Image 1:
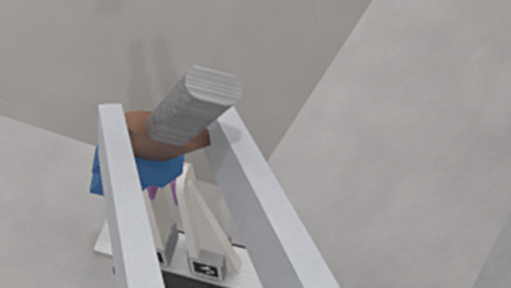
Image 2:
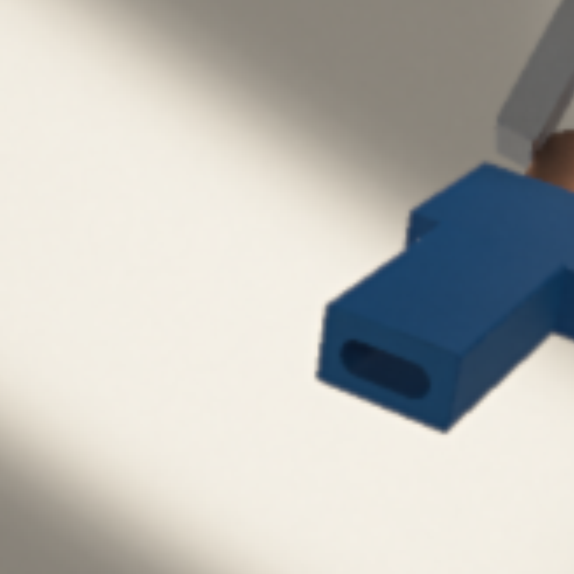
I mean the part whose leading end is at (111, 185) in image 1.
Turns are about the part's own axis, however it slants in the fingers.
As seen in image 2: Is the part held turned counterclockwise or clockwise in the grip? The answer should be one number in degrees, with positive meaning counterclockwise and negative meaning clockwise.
13
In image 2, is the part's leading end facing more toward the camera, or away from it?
toward
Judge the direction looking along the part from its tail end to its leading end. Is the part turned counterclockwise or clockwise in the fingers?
clockwise
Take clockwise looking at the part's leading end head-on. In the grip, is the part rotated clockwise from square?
no
